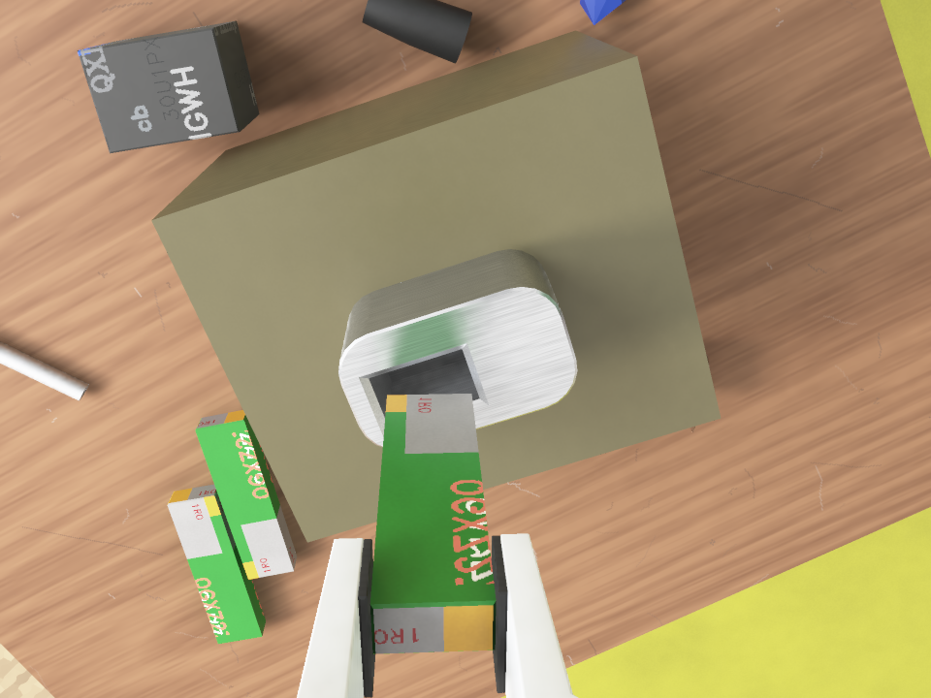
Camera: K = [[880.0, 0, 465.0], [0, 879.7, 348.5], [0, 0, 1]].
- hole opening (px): (424, 391)
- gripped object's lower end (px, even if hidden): (429, 412)
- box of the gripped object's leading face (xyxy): [389, 394, 469, 430]
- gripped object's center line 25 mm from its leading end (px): (430, 461)
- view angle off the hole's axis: 26°
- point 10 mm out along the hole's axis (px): (424, 408)
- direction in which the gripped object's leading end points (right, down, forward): [-0.05, -0.40, 0.92]
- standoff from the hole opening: 8.7 mm
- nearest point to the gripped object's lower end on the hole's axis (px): (424, 406)
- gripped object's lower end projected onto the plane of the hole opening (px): (429, 397)

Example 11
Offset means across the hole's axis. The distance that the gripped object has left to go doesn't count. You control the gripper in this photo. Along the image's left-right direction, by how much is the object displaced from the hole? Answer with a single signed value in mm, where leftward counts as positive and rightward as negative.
-1.3 mm

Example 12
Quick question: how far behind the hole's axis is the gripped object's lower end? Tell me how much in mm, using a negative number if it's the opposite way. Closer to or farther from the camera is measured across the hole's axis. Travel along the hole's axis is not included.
+1.8

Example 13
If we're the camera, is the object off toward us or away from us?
away from us

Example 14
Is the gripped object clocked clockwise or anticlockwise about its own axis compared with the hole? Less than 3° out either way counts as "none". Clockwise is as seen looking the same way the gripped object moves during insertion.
clockwise

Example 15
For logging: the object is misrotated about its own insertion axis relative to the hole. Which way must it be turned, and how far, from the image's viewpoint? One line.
counterclockwise 18 degrees

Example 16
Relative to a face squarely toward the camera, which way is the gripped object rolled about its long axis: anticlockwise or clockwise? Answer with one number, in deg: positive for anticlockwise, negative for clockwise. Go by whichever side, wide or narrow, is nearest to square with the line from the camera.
0
